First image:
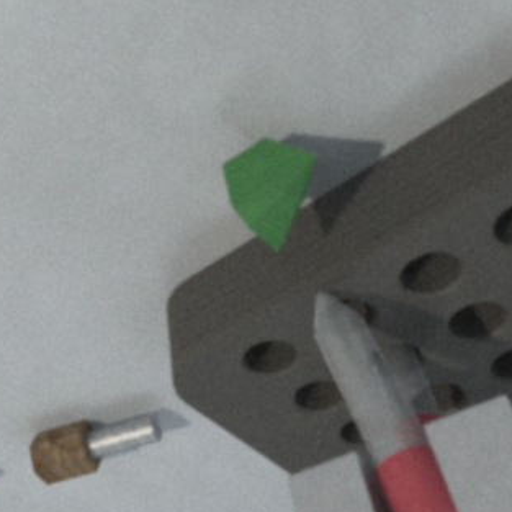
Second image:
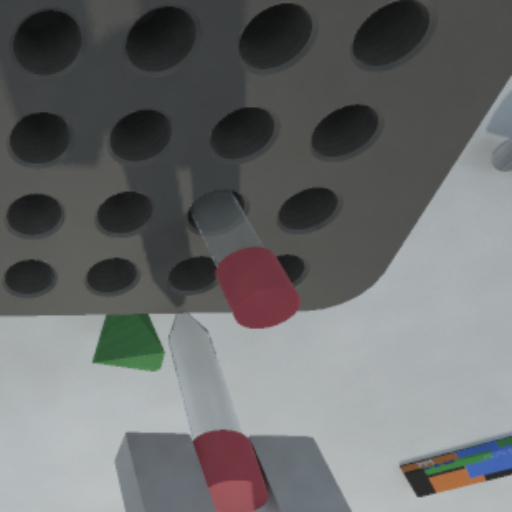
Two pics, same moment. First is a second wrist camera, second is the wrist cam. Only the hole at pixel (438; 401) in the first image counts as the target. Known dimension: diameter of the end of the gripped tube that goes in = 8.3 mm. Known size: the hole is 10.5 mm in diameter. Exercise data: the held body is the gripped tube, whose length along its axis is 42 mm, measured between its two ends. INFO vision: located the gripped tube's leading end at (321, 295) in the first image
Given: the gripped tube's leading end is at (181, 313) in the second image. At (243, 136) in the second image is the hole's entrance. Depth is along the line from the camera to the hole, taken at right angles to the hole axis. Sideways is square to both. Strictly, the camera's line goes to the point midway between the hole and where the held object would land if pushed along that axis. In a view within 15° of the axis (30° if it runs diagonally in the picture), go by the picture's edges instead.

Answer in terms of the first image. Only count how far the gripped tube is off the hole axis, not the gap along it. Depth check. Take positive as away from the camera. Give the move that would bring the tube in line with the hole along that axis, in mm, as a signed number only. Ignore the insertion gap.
+42.7
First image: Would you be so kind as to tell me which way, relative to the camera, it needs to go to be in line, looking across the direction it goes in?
Away from the camera
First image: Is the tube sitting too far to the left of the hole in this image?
Yes
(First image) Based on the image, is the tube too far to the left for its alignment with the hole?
Yes
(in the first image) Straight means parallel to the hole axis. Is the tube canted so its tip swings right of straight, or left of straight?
Left
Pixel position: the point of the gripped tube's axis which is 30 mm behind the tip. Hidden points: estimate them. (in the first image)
(399, 448)
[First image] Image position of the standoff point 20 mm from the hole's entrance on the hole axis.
(478, 495)
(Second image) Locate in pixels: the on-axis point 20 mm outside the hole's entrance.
(295, 211)
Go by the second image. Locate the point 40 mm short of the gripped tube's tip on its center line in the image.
(231, 486)
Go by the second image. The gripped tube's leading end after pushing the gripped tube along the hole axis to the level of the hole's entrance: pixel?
(179, 308)
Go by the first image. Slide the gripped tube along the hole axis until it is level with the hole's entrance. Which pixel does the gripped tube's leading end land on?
(320, 290)
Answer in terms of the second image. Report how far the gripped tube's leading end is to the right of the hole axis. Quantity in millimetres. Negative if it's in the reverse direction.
-23.8
